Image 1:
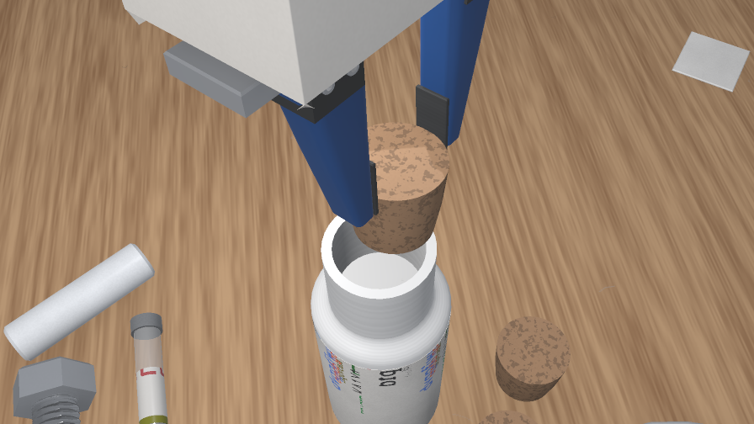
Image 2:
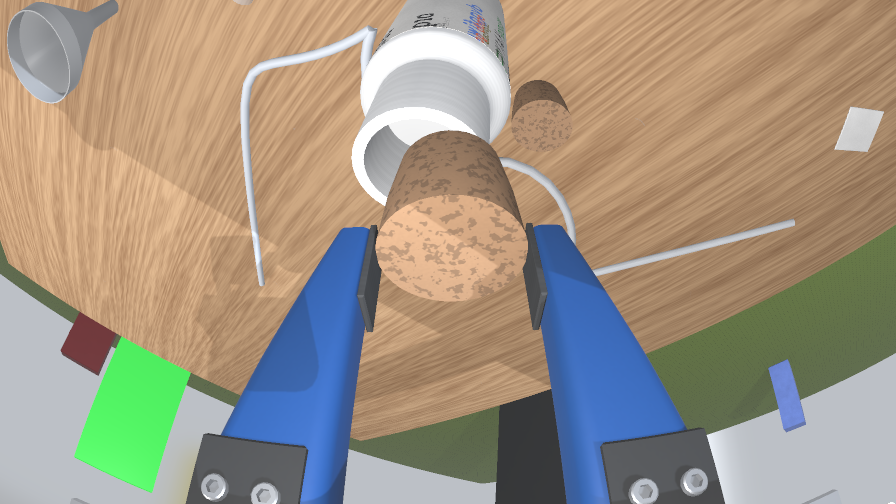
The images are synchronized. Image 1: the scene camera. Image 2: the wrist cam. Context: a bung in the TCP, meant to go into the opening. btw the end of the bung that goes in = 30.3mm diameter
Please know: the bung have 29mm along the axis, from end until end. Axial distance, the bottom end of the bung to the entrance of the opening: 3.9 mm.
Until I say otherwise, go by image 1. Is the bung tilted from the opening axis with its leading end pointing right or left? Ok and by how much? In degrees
1 deg left
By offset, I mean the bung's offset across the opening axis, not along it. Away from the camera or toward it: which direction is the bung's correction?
Toward the camera.
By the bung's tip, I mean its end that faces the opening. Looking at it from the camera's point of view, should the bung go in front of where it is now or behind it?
front
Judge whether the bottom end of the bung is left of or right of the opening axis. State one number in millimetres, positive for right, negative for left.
5.0
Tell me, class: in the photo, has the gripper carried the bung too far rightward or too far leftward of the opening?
It has carried it too far rightward.
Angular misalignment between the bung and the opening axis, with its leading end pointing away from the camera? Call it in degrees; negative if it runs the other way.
-6
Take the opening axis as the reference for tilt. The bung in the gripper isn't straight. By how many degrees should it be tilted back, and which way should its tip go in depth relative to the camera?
6°, tip away from the camera
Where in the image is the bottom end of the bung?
(393, 221)
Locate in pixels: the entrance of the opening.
(378, 247)
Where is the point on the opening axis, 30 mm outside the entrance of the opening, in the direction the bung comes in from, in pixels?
(376, 193)
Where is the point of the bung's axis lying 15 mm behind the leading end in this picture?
(394, 190)
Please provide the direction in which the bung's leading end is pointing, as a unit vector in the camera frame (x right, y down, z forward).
[0.01, 0.64, 0.77]
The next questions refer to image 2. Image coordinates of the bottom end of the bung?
(450, 174)
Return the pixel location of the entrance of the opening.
(419, 167)
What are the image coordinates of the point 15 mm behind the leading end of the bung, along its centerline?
(451, 212)
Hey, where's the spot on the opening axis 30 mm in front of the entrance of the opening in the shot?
(401, 251)
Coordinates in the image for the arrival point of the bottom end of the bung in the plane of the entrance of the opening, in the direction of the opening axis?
(451, 165)
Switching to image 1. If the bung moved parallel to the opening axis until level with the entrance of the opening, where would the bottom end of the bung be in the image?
(393, 227)
